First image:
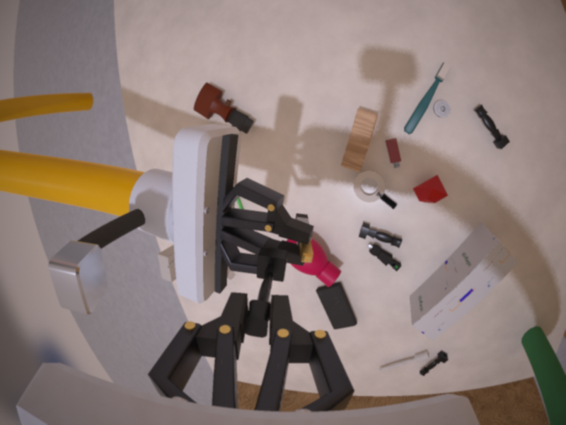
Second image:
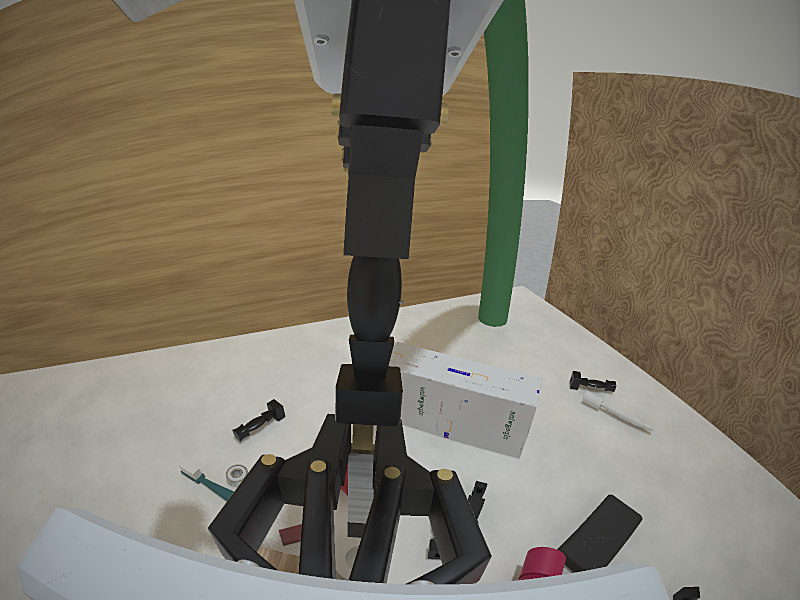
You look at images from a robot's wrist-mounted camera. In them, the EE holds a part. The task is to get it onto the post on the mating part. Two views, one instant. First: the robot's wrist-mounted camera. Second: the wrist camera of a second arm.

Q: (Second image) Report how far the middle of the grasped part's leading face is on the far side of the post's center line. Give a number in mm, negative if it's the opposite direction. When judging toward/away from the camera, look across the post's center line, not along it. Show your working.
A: The second image: leading end at x=368, y=409, post at x=364, y=387
The first image: leading end at x=273, y=260, post at x=307, y=259
Let g be the gap along the axis, d the offset away from the second image's camera, and s the offset to the right in the second image
s ≈ 1.3 mm
In the second image it looks -6.2 mm out along the axis: 0.94 g + 0.33 d = -6.2
In the first image it looks -21.5 mm across the axis (right is positive): 0.97 d - 0.25 s = -21.5
Solving: g = 1.1 mm, d = -21.8 mm
Answer: -21.8
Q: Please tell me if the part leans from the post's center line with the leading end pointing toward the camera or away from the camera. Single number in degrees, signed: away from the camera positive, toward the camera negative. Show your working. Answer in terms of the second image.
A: If it were straight, the part would be seen about 67° from end-on
It's seen about 61° from end-on
Its tail end leans 67 - 61 = 6° toward the camera, so its leading end points away from the camera
Answer: 6
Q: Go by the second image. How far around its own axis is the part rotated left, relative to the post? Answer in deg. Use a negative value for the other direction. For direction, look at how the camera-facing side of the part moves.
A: -2
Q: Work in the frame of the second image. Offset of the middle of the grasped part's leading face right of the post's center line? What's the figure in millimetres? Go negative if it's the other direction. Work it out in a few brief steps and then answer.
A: Leading end at x=368, y=409, post at x=364, y=387
Gap along the axis ≈ 1.2 mm
Pushed straight on, it lands at x=368, y=413
Its miss has a component of 4.3 px right
Scale that way ≈ 3.23 px/mm
Offset = 4.3 / 3.23 = 1.3 mm
Answer: 1.3
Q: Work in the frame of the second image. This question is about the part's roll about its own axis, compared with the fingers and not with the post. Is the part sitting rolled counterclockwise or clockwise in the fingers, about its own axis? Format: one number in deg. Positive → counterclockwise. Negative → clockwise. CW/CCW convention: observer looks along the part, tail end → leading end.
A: -3
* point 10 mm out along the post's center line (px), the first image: x=308, y=268
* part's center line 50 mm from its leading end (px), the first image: x=258, y=314
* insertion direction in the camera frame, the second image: [-0.06, 0.99, 0.10]
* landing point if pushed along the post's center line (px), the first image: x=273, y=259
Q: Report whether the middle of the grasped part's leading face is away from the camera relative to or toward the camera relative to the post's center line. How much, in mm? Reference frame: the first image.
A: toward, 1.7 mm
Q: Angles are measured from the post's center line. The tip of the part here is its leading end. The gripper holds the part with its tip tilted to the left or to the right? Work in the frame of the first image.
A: The tip is tilted to the right.
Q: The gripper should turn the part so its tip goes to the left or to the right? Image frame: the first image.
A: So the tip goes to the left.
